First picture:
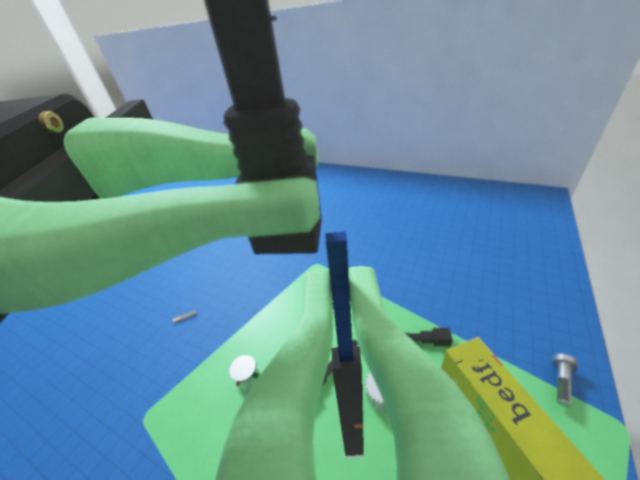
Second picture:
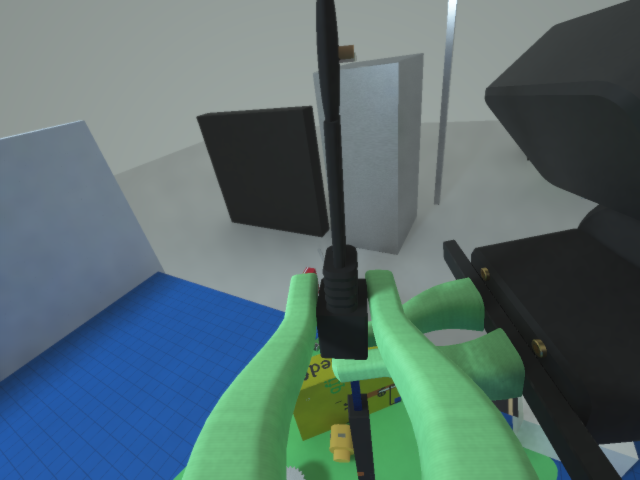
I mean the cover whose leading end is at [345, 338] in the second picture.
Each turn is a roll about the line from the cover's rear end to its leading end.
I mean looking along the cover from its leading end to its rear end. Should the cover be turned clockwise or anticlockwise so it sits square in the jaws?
Clockwise
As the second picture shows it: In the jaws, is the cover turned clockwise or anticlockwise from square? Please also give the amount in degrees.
5 degrees clockwise
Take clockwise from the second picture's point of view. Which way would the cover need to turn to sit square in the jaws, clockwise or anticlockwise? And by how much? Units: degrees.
5 degrees anticlockwise
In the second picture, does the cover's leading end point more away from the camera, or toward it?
Away
